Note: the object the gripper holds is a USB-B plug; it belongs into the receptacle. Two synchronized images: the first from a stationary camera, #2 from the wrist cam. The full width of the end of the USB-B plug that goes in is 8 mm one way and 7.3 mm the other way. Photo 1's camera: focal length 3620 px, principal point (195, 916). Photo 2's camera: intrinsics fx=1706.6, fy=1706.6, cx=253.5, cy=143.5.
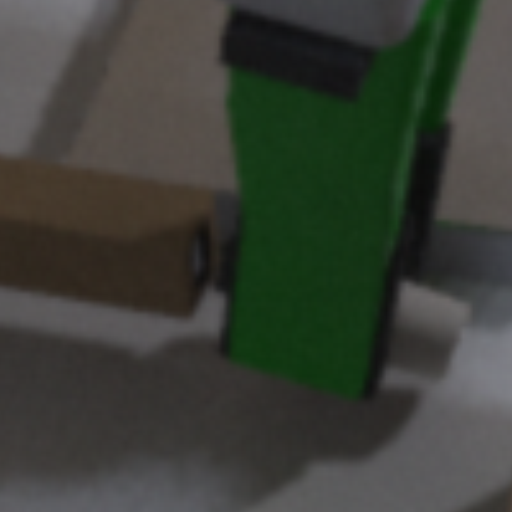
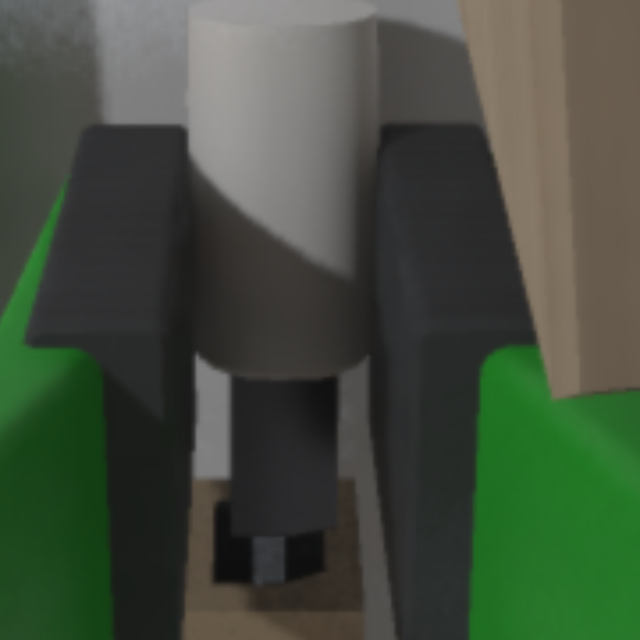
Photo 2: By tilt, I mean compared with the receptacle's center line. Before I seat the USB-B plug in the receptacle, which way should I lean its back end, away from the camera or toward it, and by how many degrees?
Toward the camera, by 14 degrees.
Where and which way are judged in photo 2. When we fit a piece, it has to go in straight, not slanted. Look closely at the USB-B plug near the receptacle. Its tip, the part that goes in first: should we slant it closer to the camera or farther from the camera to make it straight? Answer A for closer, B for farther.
B
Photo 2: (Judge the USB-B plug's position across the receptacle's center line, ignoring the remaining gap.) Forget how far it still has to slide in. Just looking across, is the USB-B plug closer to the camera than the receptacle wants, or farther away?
closer
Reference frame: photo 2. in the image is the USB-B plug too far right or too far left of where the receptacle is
too far right
